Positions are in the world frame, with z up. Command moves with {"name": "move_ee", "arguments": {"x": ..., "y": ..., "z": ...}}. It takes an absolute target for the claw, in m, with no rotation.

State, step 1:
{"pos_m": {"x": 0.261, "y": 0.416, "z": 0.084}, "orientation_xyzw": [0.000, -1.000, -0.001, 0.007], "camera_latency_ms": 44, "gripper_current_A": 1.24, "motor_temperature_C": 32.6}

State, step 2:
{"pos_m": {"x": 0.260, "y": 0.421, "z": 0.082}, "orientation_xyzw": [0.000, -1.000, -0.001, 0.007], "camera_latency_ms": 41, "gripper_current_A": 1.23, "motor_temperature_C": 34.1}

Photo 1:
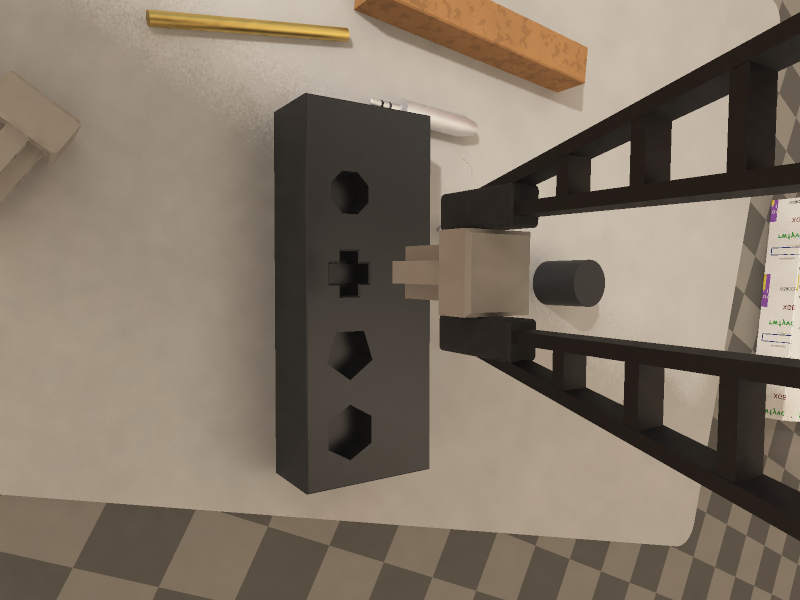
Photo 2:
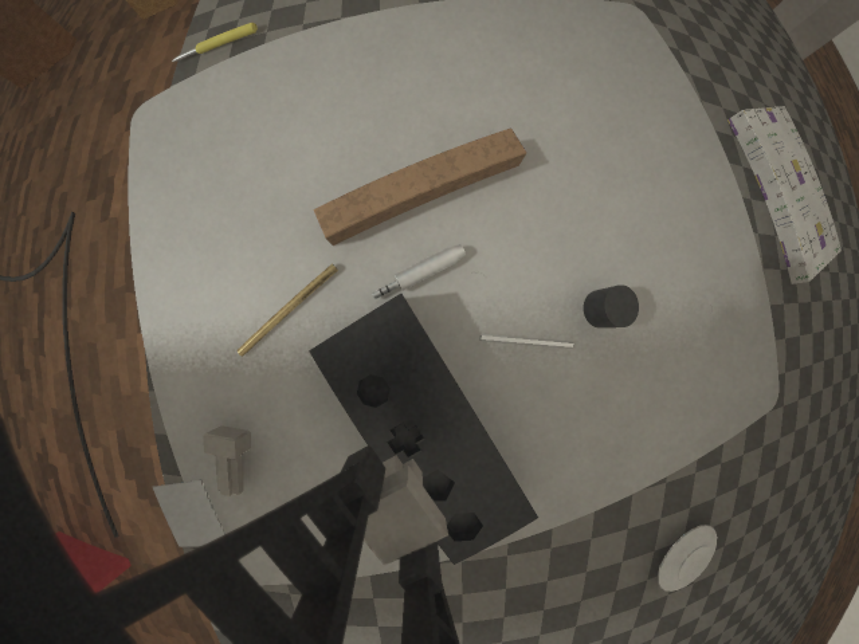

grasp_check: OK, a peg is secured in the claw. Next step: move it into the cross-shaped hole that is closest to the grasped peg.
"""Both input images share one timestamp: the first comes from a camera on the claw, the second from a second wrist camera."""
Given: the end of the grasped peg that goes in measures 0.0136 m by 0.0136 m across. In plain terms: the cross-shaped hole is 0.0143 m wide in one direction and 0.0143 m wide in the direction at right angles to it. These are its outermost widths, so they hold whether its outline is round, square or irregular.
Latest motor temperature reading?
34.1 C

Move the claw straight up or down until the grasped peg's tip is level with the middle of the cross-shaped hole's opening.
{"name": "move_ee", "arguments": {"x": 0.260, "y": 0.421, "z": 0.046}}

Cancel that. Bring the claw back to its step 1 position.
{"name": "move_ee", "arguments": {"x": 0.261, "y": 0.416, "z": 0.084}}
